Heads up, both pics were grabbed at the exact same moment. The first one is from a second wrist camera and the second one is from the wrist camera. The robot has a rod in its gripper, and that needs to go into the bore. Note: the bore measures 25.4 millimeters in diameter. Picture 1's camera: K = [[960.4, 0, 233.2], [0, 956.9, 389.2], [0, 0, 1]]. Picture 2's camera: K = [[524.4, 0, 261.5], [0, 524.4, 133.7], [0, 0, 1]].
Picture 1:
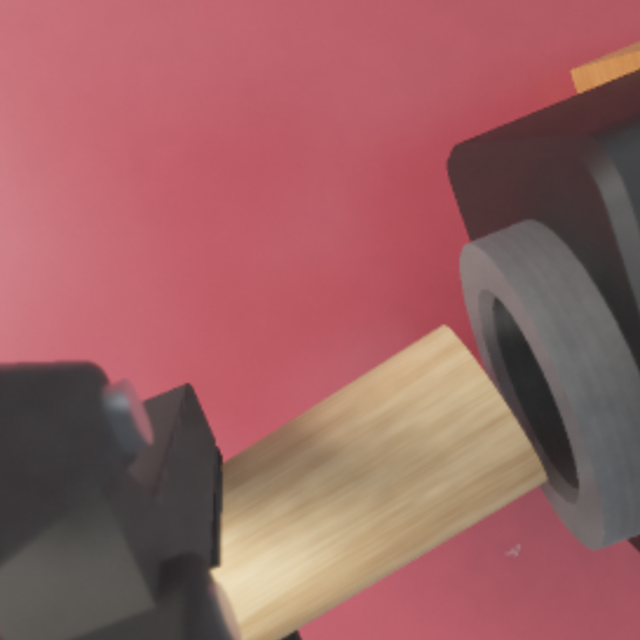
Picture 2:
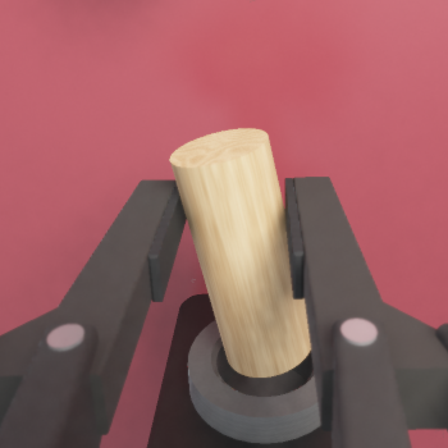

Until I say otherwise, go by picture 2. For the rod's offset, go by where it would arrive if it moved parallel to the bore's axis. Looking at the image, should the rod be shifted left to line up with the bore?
Yes

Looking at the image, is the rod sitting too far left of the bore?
No

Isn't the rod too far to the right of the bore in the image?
Yes

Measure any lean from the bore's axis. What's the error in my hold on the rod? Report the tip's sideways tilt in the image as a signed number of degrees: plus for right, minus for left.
11°

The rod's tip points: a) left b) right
b

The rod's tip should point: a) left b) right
a

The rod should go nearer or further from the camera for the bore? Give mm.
Further, 1.1 mm.
